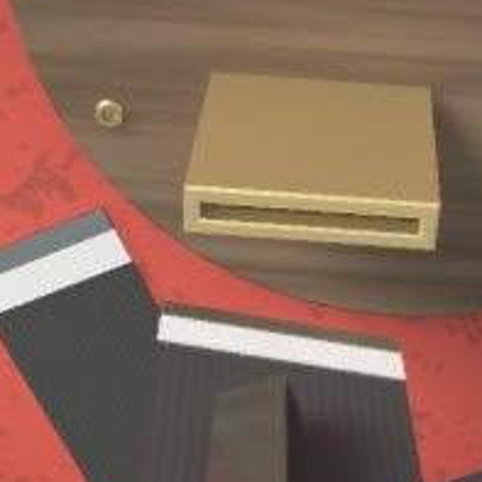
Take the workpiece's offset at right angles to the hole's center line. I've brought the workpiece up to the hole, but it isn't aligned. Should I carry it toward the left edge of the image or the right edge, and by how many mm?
The right edge, 2 mm
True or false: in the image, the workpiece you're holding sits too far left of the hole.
True
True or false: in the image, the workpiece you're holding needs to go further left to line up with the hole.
False
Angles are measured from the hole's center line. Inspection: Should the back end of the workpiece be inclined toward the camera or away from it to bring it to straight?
The back end should be inclined 5° away from the camera.
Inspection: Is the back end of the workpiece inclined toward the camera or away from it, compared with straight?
The back end is inclined 5° toward the camera.
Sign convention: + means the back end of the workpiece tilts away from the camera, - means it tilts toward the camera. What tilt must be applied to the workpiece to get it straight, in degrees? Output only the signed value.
+5
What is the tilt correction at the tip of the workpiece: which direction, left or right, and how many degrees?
Right, 3°
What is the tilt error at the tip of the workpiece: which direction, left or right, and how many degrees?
Left, 3°
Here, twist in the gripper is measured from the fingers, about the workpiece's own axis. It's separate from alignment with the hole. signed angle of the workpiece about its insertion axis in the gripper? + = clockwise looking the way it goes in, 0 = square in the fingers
+31°
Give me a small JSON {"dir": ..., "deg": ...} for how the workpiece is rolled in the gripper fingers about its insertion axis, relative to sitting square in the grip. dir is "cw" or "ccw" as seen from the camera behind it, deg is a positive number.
{"dir": "cw", "deg": 31}
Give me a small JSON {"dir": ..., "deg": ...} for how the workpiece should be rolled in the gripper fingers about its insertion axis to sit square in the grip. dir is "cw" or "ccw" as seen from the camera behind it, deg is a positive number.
{"dir": "ccw", "deg": 31}
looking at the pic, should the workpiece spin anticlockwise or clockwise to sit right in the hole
anticlockwise
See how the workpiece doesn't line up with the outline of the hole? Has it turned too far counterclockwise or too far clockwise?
clockwise
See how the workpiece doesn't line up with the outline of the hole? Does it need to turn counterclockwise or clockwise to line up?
counterclockwise
